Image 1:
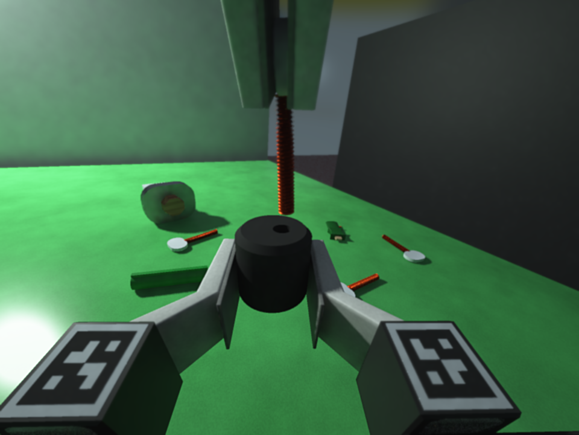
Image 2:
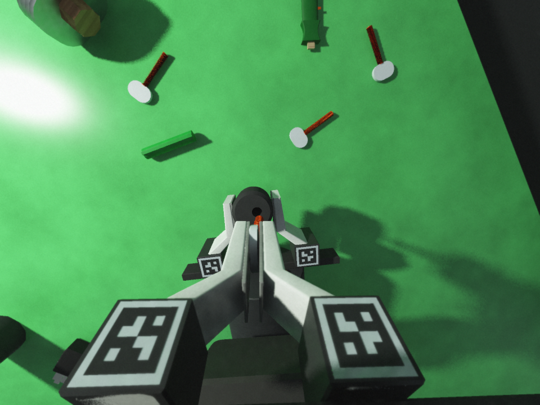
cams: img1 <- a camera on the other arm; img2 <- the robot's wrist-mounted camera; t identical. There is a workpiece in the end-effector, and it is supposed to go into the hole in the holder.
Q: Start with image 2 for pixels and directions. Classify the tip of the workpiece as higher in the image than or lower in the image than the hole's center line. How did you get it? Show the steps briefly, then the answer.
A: Tip at x=259, y=219, hole at x=257, y=212
Gap along the axis ≈ 7.1 mm
Pushed straight in, it lands at x=259, y=216
Its miss has a component of 4.0 px toward the bottom of the picture
Scale that way ≈ 1.59 px/mm
Offset = 4.0 / 1.59 = 2.5 mm
So: lower

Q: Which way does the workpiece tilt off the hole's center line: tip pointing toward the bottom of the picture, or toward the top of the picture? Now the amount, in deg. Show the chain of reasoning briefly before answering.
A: Tip at x=259, y=219
30 mm back along its center line: x=255, y=240
If it were straight, that would be at x=259, y=239
The difference has a component of 1.8 px toward the bottom of the picture
At about 2.19 px/mm, that's 1.8 / 2.19 = 0.8 mm
Its back end leans asin(0.8 / 30) = 2° that way, so its tip points toward the top of the picture
So: up, 2 degrees

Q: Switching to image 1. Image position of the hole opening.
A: x=282, y=228

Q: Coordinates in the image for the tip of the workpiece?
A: x=286, y=212

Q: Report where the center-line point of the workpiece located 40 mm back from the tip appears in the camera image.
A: x=283, y=47

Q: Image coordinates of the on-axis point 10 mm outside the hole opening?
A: x=282, y=200

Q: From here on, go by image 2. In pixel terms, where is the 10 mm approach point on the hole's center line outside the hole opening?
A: x=256, y=216

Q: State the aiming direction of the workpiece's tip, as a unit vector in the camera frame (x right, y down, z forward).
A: [0.01, -0.23, 0.97]

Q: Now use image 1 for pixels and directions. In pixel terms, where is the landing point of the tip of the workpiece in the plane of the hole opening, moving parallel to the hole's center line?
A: x=285, y=232
